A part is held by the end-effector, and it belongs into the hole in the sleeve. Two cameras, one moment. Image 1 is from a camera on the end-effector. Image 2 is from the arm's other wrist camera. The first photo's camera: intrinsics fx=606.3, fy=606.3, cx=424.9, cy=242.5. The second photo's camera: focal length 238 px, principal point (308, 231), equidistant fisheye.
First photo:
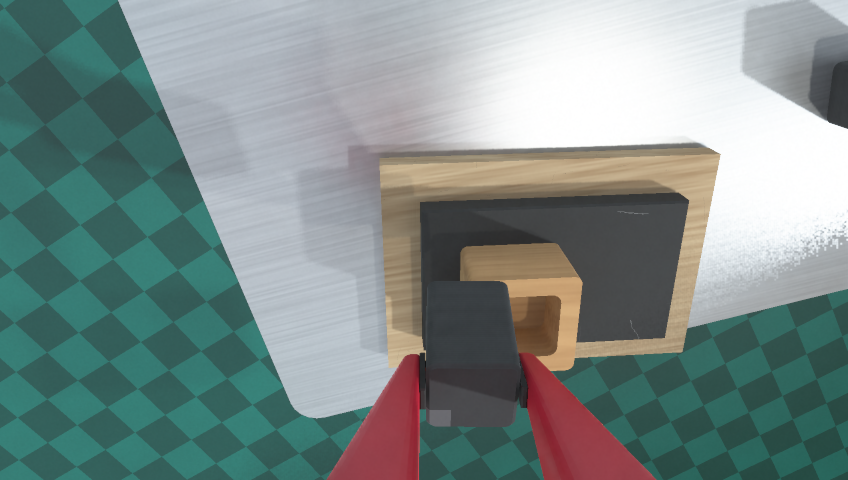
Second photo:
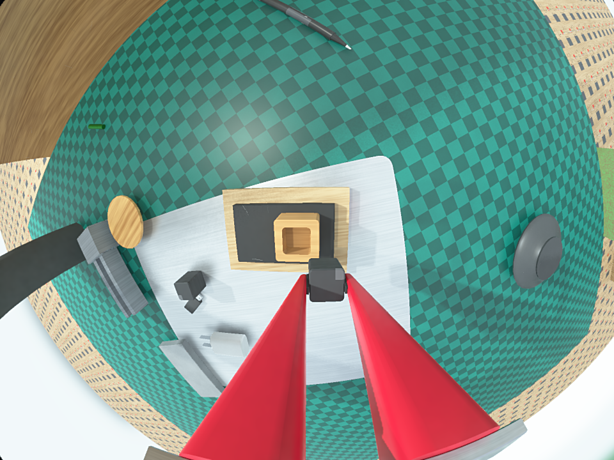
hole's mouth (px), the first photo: (524, 327)
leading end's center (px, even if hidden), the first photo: (466, 309)
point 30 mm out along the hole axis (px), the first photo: (551, 393)
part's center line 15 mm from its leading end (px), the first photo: (469, 352)
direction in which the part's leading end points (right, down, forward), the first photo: [0.01, -0.57, 0.82]
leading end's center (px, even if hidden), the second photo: (323, 272)
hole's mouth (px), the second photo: (296, 241)
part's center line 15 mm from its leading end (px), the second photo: (325, 278)
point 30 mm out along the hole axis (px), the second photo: (290, 257)
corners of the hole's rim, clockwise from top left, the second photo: (281, 227), (310, 227), (311, 254), (283, 254)
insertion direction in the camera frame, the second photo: [0.07, -0.28, 0.96]
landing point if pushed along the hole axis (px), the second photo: (323, 262)
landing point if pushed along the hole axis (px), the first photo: (458, 281)

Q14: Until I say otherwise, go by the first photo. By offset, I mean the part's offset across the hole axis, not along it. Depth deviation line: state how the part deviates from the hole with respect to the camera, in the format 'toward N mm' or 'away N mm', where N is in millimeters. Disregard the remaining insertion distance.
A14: toward 21.6 mm

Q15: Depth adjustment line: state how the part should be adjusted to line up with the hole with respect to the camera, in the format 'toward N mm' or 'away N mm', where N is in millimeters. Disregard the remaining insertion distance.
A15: away 21.6 mm

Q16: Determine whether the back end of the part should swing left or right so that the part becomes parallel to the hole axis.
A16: right

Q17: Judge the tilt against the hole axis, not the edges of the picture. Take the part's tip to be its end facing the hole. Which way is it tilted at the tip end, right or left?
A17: right

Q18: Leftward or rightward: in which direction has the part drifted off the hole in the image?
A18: Leftward

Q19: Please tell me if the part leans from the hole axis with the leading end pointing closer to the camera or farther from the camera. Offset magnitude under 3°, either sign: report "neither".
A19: closer

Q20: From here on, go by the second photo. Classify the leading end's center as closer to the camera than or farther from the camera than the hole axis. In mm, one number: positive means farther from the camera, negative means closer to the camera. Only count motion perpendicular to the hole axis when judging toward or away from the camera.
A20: 12.8
